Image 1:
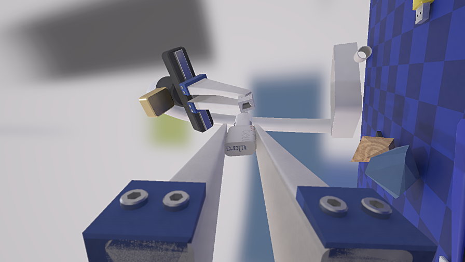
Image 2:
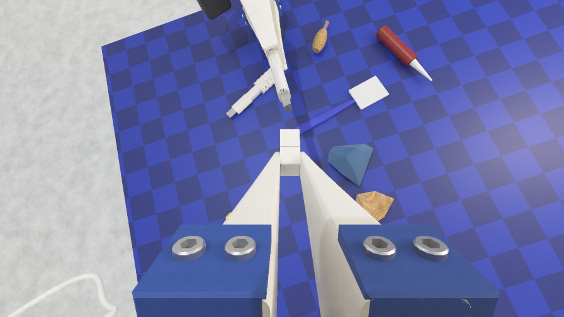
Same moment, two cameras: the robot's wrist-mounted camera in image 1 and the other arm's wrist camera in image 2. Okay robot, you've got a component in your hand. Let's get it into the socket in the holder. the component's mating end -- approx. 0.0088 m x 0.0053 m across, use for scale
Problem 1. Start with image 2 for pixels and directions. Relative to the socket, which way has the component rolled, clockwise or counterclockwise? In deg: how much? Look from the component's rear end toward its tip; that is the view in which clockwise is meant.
Hard to tell from this view: somewhere between 33° clockwise and 5° clockwise. A closer look or another angle would help.
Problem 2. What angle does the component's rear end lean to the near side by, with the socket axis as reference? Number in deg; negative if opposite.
-1
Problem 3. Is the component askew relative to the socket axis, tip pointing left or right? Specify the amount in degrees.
Right, 12°
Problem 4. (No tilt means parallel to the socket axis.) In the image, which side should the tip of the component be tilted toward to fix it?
Left
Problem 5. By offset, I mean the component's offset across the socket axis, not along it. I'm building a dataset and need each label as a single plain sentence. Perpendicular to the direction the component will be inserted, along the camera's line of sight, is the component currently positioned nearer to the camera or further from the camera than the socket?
It is positioned nearer to the camera.
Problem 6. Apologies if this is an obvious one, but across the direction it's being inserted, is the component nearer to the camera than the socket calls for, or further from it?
nearer
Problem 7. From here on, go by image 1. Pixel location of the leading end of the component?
(244,114)
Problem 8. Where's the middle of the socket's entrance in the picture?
(246,105)
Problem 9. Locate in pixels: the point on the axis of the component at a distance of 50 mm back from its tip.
(242,129)
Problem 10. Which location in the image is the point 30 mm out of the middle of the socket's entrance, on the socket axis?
(246,118)
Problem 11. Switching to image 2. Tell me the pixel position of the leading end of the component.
(288,108)
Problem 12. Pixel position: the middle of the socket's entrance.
(289,136)
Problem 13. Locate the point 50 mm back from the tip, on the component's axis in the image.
(274,60)
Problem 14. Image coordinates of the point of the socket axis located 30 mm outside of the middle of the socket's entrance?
(288,100)
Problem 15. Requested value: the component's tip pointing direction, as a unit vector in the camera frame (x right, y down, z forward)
[0.20, 0.84, -0.50]
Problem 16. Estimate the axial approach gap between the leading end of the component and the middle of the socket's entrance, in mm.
21.4 mm
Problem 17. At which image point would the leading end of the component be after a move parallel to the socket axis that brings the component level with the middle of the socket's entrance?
(288,134)
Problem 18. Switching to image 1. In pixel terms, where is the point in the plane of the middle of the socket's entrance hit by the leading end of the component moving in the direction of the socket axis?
(244,105)
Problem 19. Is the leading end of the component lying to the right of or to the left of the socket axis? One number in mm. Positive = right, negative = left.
-2.0
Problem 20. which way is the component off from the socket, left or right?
left
